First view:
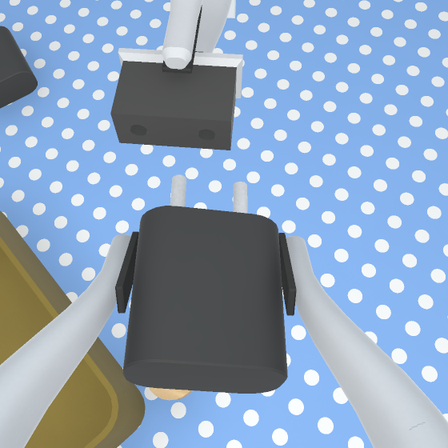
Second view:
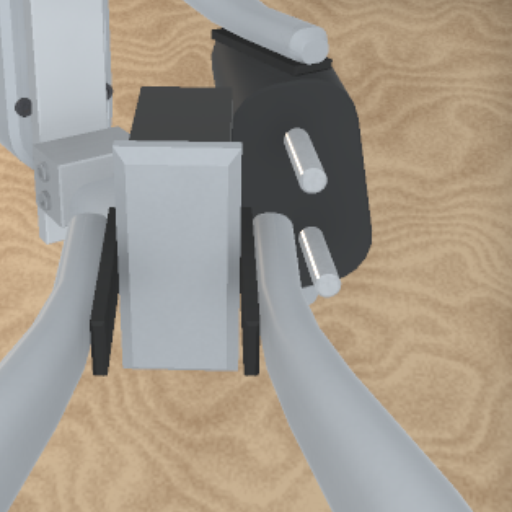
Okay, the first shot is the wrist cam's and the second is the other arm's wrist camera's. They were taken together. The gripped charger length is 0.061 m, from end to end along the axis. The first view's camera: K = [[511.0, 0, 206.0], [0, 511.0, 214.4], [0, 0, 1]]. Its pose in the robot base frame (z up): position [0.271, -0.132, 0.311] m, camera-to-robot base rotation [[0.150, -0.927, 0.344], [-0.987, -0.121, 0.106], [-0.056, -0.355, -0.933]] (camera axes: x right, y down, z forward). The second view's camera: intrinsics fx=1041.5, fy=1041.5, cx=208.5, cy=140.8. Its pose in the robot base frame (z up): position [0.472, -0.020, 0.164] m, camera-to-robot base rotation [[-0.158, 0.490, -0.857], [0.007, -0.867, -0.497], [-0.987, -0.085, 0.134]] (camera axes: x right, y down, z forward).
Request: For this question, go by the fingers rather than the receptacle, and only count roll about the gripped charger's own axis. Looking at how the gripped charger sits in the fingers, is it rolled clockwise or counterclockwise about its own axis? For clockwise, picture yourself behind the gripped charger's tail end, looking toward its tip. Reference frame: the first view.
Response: clockwise

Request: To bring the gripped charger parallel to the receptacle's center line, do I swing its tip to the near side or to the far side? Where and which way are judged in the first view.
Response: near side

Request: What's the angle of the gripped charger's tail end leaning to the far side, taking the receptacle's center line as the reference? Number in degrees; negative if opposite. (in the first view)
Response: -6.8

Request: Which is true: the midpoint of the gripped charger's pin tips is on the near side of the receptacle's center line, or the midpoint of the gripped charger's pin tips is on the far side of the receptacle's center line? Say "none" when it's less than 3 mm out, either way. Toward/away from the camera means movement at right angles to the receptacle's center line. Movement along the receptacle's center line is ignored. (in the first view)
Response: far side

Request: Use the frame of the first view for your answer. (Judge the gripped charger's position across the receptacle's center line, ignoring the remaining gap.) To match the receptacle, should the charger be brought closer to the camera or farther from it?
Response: Closer

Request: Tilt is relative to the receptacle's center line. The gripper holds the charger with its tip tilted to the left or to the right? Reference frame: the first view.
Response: The tip is tilted to the left.

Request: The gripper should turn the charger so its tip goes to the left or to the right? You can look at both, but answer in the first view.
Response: So the tip goes to the right.

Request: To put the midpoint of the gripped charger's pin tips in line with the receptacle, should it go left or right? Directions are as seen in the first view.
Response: left

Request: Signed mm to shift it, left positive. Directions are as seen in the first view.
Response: 12.8 mm

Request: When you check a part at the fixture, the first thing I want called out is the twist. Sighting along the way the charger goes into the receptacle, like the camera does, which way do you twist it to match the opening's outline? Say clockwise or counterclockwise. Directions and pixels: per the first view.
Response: counterclockwise

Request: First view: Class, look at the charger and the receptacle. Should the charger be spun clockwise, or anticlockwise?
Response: anticlockwise
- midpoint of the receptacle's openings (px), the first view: [172, 132]
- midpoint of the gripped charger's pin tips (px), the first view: [209, 181]
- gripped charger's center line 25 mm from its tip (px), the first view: [208, 251]
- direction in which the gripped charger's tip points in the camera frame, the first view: [0.02, -0.83, 0.56]
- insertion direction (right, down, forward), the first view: [0.10, -0.88, 0.46]
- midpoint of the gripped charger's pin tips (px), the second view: [321, 235]
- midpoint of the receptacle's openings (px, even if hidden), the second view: [187, 183]
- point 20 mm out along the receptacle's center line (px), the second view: [193, 126]
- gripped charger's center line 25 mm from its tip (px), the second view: [297, 172]
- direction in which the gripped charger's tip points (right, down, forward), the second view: [0.07, 0.37, -0.92]
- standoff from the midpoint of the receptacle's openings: 2.0 mm
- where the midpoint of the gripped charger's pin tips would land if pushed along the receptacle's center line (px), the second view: [322, 242]
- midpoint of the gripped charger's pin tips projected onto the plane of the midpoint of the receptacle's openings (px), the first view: [210, 175]
